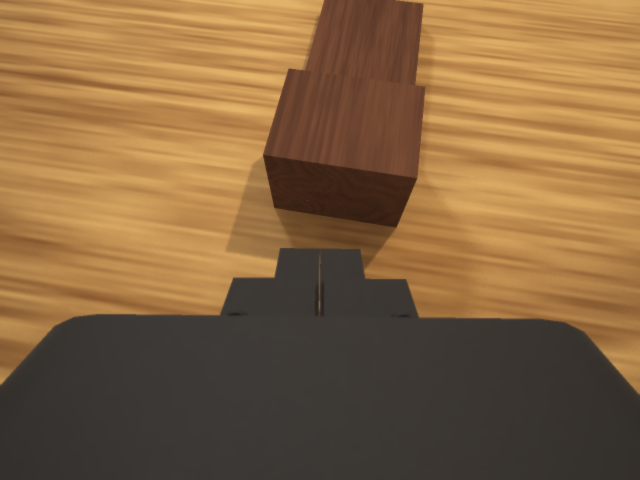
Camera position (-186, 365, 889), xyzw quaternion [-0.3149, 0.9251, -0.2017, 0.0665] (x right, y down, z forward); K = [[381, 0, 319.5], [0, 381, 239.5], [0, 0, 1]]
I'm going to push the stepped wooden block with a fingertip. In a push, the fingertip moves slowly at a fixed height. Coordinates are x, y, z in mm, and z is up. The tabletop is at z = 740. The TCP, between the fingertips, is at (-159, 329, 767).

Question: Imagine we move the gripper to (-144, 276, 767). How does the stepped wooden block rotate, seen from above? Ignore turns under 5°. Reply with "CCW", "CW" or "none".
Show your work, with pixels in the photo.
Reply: The push goes from (319, 267) to (372, 145).
In the photo, it goes mostly up.
The center of mass is at (352, 112). Projected to the push's height, it's at (355, 90).
The push's line passes right of the center of mass.
Pushing up, right of the center of mass, turns it counterclockwise.
Answer: CCW

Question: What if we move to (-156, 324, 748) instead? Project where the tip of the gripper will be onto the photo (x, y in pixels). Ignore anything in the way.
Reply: (320, 270)

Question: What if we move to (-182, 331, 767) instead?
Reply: (372, 310)
